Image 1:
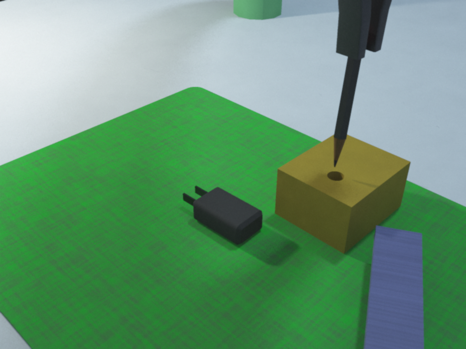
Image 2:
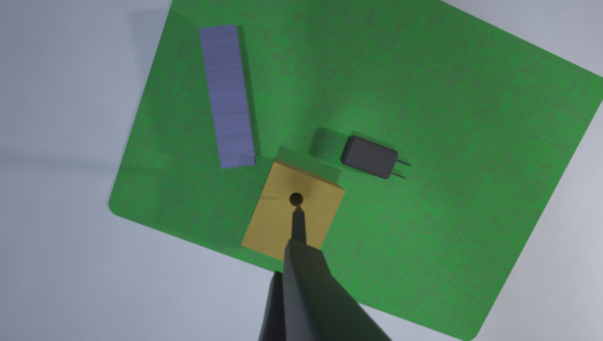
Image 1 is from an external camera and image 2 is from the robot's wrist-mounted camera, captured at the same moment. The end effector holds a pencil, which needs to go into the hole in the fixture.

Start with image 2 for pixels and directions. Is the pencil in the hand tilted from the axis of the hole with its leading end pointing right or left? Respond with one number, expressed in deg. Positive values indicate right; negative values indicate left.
1
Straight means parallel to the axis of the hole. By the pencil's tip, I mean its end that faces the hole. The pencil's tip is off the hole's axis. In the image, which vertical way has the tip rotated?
Up
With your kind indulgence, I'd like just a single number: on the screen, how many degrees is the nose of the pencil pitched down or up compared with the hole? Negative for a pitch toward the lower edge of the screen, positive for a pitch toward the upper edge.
+8°
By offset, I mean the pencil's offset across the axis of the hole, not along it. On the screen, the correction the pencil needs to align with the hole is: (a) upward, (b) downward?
(a) upward
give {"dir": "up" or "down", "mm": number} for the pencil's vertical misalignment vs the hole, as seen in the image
{"dir": "down", "mm": 1.6}
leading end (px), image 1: (334, 166)
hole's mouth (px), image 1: (335, 175)
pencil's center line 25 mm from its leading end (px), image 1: (340, 133)
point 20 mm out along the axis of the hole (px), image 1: (339, 151)
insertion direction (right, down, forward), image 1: [0.00, 0.82, 0.57]
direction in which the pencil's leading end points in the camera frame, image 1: [-0.07, 0.88, 0.46]
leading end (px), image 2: (298, 203)
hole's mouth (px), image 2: (296, 199)
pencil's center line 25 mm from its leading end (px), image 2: (298, 216)
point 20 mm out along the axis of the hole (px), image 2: (296, 205)
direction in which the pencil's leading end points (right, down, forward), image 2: [-0.01, -0.26, 0.96]
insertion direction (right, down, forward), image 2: [-0.03, -0.13, 0.99]
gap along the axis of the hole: 6.2 mm
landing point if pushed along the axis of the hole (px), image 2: (298, 201)
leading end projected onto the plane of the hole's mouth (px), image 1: (333, 174)
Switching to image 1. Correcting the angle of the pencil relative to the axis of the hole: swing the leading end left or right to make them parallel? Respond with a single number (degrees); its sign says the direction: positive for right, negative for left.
2
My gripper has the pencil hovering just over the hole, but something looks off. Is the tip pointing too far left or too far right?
Too far left.
